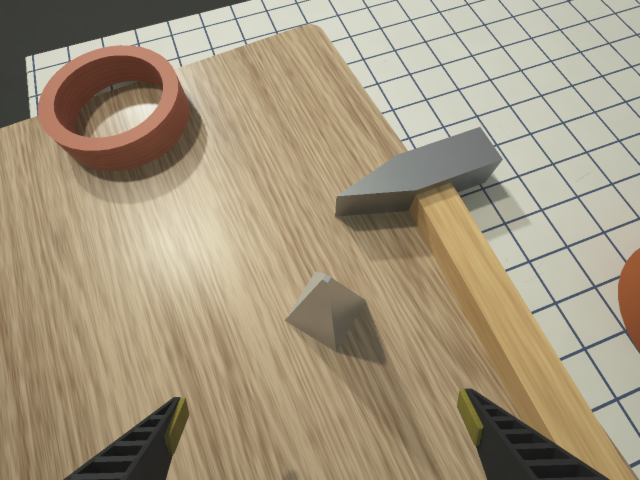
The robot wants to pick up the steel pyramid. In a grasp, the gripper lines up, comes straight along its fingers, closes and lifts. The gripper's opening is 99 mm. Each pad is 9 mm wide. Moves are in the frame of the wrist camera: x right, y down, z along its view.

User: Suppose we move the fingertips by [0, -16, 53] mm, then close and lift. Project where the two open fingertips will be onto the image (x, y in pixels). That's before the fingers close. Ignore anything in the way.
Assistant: [225, 326] and [417, 321]

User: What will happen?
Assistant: It slips out as the fingers close.
